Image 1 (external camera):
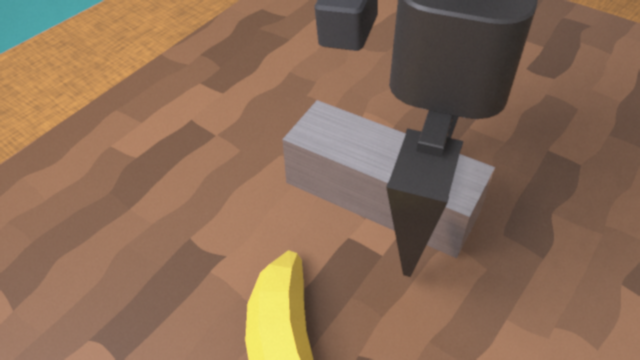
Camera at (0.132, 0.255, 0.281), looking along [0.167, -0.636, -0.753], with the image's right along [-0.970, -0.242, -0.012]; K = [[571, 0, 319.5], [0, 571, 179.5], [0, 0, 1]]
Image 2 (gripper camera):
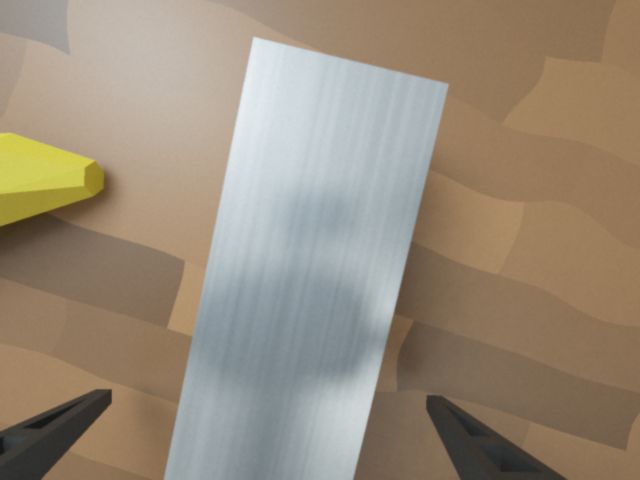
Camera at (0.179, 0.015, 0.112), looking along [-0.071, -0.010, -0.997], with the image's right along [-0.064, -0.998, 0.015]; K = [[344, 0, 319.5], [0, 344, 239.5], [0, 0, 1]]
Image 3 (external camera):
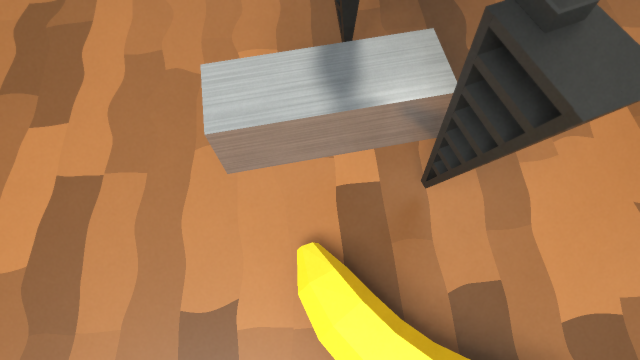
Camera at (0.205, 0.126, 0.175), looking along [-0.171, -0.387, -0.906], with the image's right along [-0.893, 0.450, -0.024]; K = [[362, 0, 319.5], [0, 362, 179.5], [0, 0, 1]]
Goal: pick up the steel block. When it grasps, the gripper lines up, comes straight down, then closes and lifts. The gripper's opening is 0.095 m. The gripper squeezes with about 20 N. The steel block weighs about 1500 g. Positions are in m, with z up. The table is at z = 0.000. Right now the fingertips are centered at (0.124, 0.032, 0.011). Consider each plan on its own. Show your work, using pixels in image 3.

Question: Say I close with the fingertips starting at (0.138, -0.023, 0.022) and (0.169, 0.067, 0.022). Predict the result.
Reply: Open fingertips: (314, 33) and (340, 183)
Their height above the table: 0.022 m
Way in: clear.
The fingers overlap it by 0.017 m from their tips.
Width at the pads: 0.041 m
Once gripped, the pads press on it head-on.
Weight: about 1500 g
Center of mass: (327, 103), 0.001 m horizontally from the middle of where it's gripped
The pads can hold that.
Answer: It's held firmly, and lifts cleanly.

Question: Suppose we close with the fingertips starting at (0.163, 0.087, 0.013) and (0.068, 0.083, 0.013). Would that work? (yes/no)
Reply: Open fingertips: (373, 222) and (528, 134)
Their height above the table: 0.013 m
Way in: clear.
Between the pads: nothing. They close 0.024 m to the side of it.
Answer: no

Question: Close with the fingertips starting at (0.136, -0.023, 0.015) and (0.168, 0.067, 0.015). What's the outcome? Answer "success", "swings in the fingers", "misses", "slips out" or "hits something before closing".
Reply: Open fingertips: (317, 43) and (342, 189)
Their height above the table: 0.015 m
Way in: clear.
The fingers overlap it by 0.025 m from their tips.
Width at the pads: 0.041 m
Once gripped, the pads press on it head-on.
Weight: about 1500 g
Center of mass: (327, 103), 0.001 m horizontally from the middle of where it's gripped
The pads can hold that.
Answer: success

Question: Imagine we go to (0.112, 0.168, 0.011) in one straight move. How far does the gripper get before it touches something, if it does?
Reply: Path of the gripper's tip: (382, 106) to (582, 337)
Height above the table: 0.011 m to 0.011 m
After 0.027 m, a finger hits the steel block at (371, 38).
Answer: About 0.027 m

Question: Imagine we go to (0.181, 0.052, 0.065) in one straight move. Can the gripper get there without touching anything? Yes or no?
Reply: Path of the gripper's tip: (382, 106) to (296, 115)
Height above the table: 0.011 m to 0.065 m
Nothing is in the way.
Answer: Yes
